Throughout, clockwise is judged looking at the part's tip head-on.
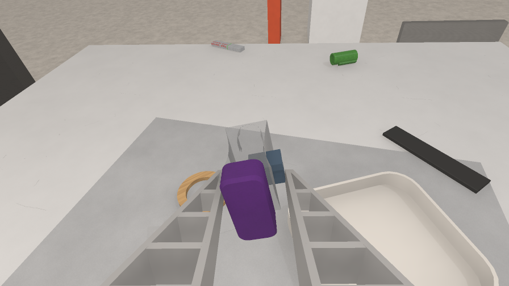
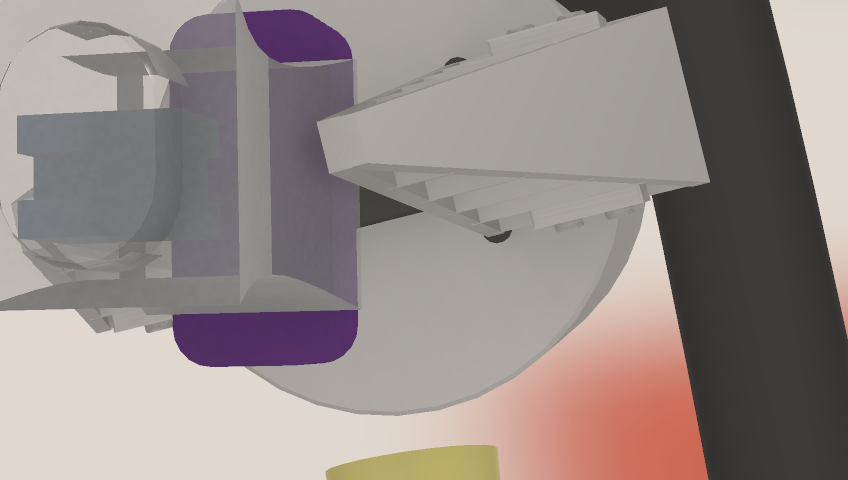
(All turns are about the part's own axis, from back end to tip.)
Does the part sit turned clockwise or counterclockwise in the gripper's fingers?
Clockwise
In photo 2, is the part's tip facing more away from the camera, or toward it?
Toward
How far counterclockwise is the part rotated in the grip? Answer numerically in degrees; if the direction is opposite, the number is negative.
-12
